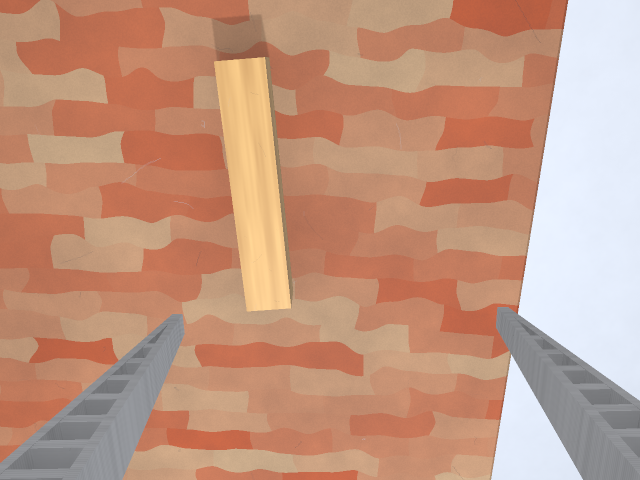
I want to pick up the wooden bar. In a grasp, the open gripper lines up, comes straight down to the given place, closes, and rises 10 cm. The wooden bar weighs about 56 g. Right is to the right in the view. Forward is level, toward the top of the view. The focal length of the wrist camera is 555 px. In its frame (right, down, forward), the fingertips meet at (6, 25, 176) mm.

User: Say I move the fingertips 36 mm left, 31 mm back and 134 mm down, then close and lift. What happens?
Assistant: The fingers miss it, and close on air.

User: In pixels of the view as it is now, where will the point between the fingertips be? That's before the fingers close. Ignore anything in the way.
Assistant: (266, 264)

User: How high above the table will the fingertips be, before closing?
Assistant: 30 mm

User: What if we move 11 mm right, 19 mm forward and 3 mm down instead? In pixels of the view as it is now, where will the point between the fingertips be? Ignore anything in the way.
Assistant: (374, 259)

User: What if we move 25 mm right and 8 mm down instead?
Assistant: (416, 309)

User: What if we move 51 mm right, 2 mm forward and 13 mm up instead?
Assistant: (516, 335)

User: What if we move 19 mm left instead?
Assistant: (279, 320)
